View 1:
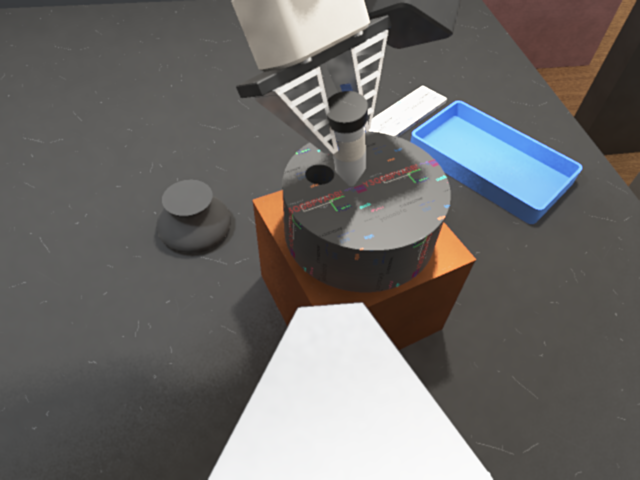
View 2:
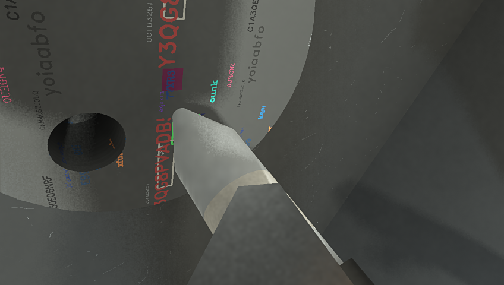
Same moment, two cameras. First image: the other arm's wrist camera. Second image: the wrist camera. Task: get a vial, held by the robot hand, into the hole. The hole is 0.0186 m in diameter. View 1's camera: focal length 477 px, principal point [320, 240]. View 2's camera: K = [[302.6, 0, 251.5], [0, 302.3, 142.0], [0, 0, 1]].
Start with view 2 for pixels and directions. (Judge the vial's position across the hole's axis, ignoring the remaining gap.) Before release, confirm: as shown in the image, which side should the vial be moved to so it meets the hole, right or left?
Left

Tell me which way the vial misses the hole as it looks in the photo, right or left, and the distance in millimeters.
Right, 23.9 millimeters

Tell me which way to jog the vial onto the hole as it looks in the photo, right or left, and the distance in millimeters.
Left, 23.9 millimeters

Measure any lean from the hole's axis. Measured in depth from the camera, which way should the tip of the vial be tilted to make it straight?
Away from the camera

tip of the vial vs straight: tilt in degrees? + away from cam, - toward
-11°

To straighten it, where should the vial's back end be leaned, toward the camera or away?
It should be leaned toward the camera.
